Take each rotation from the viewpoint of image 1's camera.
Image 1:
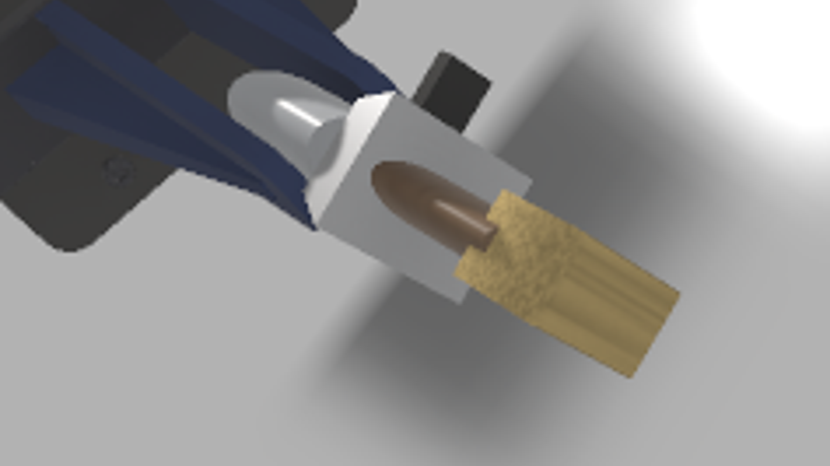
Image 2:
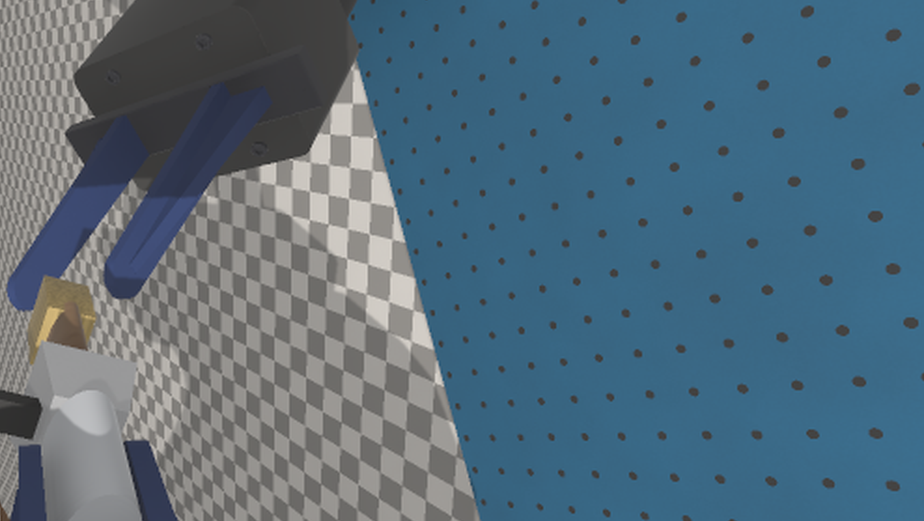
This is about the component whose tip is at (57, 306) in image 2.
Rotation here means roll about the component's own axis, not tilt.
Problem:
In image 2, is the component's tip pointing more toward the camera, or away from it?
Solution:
away
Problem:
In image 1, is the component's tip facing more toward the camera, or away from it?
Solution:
toward
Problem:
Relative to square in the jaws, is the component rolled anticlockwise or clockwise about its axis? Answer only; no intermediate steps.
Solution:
anticlockwise
